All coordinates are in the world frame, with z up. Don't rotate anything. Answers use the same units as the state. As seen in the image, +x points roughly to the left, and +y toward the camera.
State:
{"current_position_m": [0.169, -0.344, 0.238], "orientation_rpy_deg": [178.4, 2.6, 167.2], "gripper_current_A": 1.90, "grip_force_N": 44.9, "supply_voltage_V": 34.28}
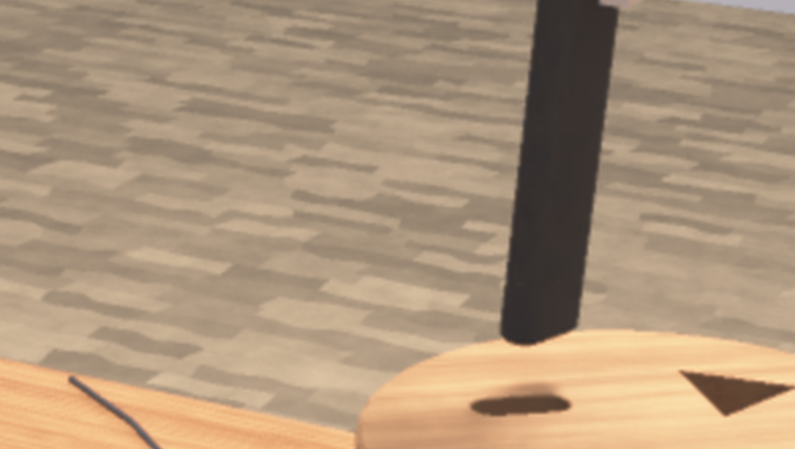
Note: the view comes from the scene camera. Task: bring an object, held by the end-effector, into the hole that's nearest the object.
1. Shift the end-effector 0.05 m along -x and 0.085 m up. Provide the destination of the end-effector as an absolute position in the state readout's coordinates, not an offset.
[0.119, -0.344, 0.323]
